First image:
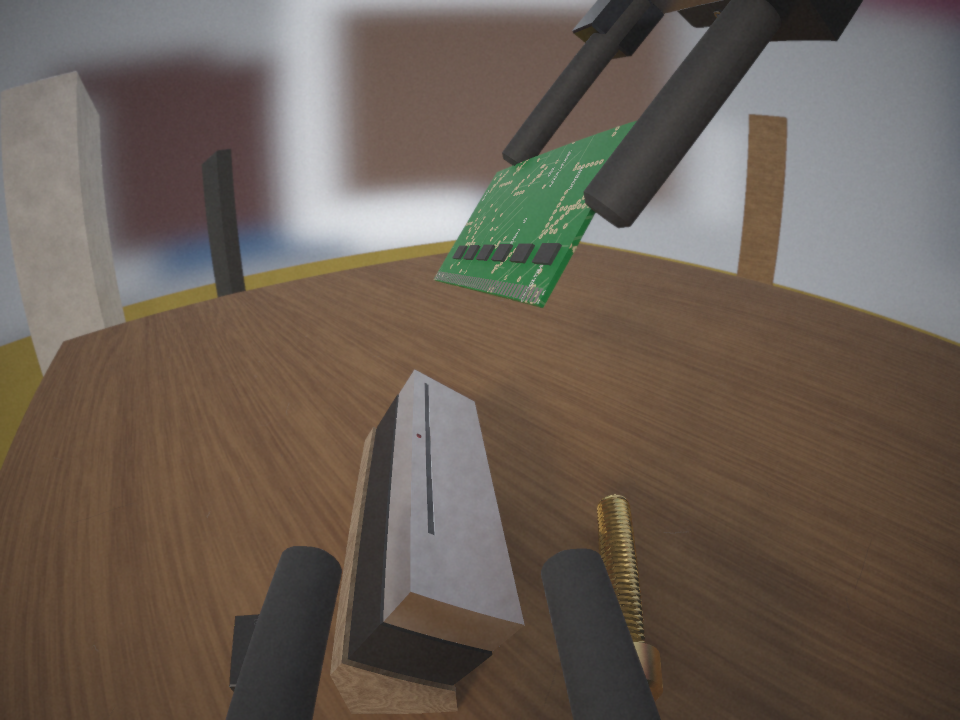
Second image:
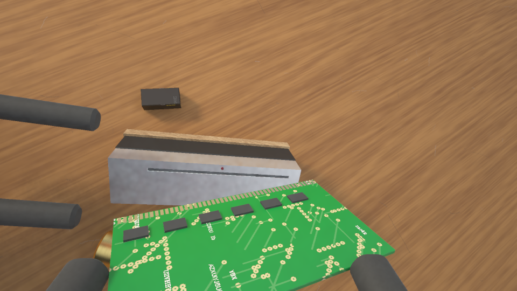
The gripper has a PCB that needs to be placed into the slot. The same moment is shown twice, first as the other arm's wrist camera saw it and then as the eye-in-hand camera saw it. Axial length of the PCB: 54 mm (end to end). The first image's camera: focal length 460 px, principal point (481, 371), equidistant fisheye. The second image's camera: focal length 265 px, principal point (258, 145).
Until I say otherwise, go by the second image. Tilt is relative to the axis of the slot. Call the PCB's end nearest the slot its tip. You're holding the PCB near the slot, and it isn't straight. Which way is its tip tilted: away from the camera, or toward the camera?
toward
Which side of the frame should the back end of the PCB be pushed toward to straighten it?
Left
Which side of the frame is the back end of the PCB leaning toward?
Right
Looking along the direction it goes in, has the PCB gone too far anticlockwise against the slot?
Yes
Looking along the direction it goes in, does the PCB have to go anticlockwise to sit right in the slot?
No
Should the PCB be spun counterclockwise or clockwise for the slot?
Clockwise
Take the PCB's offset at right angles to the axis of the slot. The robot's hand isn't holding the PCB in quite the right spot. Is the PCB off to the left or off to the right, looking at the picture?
It's off to the right.
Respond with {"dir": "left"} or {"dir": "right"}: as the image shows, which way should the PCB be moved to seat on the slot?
{"dir": "left"}
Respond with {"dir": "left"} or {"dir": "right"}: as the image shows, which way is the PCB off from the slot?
{"dir": "right"}
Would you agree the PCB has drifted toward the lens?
Yes
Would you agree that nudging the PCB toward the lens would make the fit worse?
Yes
